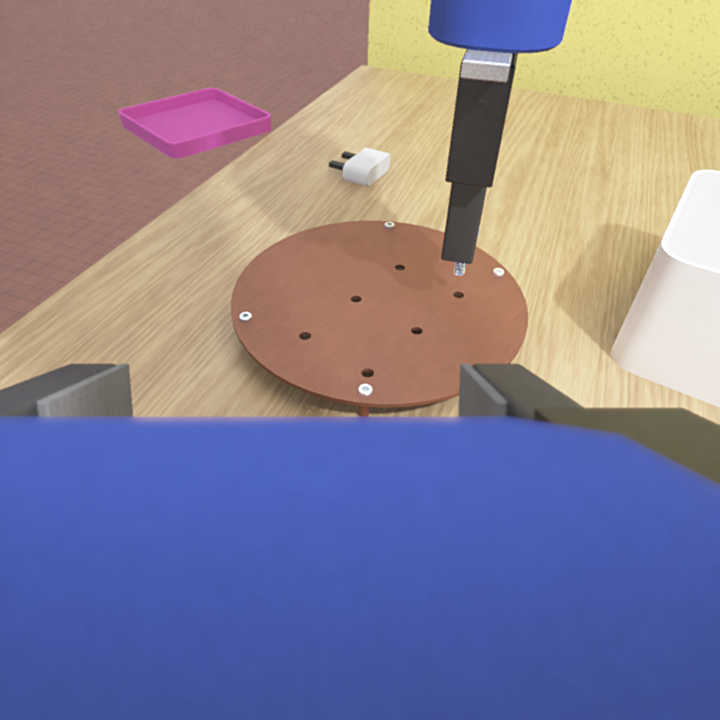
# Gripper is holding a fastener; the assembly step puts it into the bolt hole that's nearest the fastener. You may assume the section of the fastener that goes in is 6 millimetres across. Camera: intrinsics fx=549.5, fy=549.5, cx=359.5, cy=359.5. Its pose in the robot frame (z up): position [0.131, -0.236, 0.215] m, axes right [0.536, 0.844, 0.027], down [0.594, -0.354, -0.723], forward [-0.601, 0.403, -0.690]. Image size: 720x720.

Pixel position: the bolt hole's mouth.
[458, 294]

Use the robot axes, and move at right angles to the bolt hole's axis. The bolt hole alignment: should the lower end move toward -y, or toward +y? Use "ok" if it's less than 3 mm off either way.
ok

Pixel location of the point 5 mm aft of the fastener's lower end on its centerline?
[460, 265]

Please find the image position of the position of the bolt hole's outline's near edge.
[457, 298]

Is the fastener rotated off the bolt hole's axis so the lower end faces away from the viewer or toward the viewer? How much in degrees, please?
Can't tell exactly from this view: probably between 18 degrees toward and 11 degrees away. I'd look again from closer, or from another side.

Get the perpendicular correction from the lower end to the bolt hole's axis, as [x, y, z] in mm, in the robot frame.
[1.4, 1.4, 0.0]

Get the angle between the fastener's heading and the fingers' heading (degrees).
0

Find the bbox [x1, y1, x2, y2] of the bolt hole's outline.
[452, 291, 464, 298]

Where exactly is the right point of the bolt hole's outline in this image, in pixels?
[464, 295]

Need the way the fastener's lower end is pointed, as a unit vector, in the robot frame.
[0.00, 0.00, -1.00]

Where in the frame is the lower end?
[458, 273]
